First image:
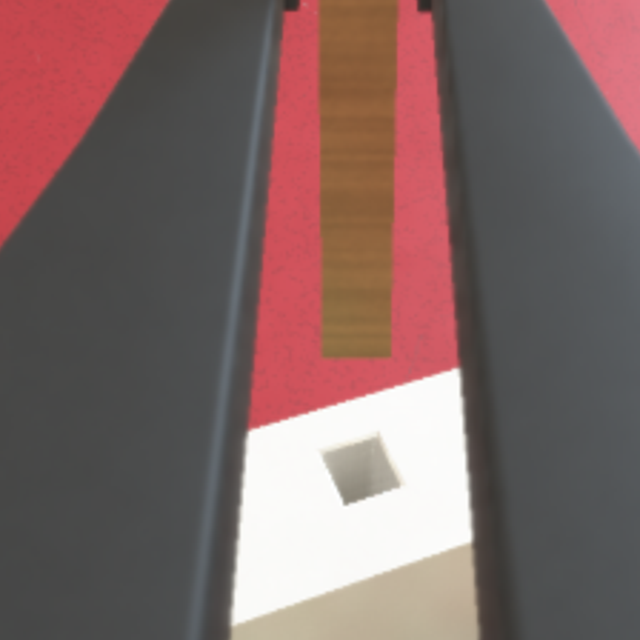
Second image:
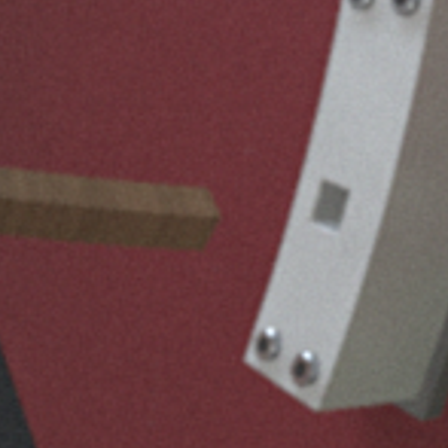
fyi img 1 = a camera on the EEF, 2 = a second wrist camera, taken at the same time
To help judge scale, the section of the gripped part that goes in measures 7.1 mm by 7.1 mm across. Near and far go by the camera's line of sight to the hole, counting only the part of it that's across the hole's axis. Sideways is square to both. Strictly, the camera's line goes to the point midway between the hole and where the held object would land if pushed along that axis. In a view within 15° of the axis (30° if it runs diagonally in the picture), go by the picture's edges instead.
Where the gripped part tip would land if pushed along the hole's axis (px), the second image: (324, 225)
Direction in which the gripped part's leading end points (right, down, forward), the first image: [-0.01, 0.86, 0.51]
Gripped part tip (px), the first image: (356, 334)
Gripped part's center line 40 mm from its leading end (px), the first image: (358, 11)
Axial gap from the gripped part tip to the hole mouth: 25.3 mm
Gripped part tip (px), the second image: (205, 219)
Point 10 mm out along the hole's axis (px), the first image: (370, 415)
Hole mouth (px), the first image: (361, 468)

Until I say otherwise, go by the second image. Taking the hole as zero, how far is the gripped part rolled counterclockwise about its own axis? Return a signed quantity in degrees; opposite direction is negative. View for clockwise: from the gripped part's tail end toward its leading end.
-24

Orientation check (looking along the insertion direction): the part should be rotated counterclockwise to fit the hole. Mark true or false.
True
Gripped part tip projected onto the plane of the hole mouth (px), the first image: (334, 477)

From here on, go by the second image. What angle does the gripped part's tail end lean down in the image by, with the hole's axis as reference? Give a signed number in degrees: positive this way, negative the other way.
1

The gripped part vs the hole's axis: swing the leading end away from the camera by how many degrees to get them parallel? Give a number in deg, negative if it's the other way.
8
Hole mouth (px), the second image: (329, 206)
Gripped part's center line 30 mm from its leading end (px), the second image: (23, 203)
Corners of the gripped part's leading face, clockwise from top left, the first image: (323, 311), (389, 311), (390, 359), (322, 359)
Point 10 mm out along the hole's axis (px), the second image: (285, 203)

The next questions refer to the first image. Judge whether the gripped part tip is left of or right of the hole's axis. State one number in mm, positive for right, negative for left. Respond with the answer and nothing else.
-2.9

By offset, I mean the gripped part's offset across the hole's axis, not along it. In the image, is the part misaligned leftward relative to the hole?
Yes

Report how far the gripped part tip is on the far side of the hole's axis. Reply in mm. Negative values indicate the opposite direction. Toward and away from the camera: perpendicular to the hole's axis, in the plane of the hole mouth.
-1.9

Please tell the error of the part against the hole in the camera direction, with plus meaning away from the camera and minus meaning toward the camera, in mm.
-1.9 mm
